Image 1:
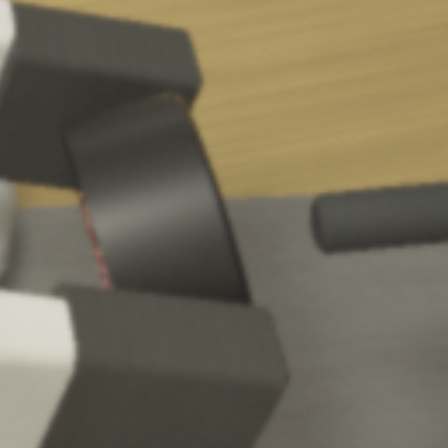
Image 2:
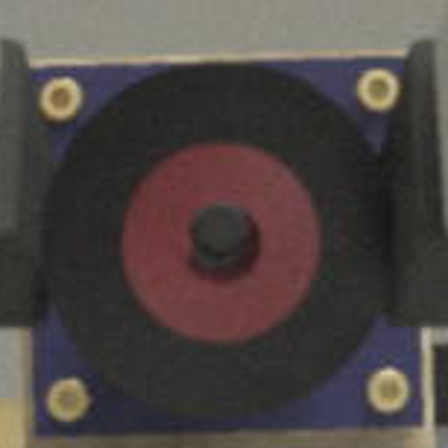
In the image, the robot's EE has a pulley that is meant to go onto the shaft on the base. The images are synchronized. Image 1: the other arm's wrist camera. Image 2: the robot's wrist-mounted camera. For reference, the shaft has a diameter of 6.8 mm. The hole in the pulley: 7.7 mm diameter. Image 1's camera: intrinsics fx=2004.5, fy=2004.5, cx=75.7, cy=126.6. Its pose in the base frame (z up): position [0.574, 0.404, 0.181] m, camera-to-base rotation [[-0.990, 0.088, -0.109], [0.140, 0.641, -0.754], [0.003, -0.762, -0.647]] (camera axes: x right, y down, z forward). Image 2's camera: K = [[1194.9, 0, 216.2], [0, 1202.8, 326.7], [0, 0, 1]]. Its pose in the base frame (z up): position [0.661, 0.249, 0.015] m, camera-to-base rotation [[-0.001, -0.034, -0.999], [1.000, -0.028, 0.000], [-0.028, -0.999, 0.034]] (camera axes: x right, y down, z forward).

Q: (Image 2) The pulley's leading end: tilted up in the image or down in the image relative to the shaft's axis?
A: Up
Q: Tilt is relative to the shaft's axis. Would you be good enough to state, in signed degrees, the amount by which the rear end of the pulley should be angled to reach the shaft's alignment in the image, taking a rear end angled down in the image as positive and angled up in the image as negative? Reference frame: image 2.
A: -11°
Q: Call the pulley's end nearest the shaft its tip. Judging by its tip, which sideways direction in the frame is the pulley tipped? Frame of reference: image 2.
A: Left
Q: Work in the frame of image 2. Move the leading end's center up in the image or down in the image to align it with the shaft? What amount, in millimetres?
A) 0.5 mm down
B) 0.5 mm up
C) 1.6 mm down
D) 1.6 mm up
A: D
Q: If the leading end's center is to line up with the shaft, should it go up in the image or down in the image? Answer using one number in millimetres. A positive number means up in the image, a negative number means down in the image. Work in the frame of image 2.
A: 1.6
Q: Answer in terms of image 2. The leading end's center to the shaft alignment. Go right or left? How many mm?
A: 0.9 mm right
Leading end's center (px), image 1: (221, 237)
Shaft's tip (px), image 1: (315, 224)
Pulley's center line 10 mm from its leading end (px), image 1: (133, 263)
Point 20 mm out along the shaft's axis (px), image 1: (135, 241)
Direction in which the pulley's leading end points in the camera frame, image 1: [0.96, -0.28, 0.03]
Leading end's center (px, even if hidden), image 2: (211, 231)
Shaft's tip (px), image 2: (219, 228)
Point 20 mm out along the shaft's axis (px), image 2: (219, 204)
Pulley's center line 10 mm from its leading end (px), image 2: (218, 240)
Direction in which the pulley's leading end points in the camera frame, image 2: [-0.07, -0.16, 0.98]
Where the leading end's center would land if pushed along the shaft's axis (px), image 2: (212, 242)
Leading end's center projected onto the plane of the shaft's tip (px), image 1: (312, 229)
